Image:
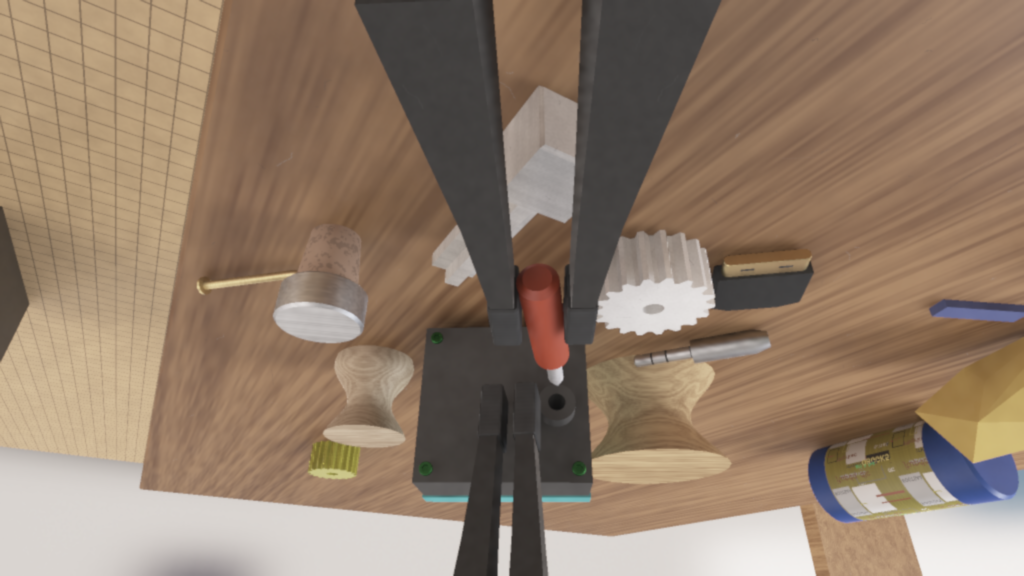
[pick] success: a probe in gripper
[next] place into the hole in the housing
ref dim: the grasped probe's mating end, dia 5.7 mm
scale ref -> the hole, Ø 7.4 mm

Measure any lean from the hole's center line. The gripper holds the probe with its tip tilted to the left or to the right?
The tip is tilted to the right.
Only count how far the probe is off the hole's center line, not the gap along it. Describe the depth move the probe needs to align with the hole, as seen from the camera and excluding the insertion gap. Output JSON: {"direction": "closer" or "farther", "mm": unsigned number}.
{"direction": "closer", "mm": 1.2}
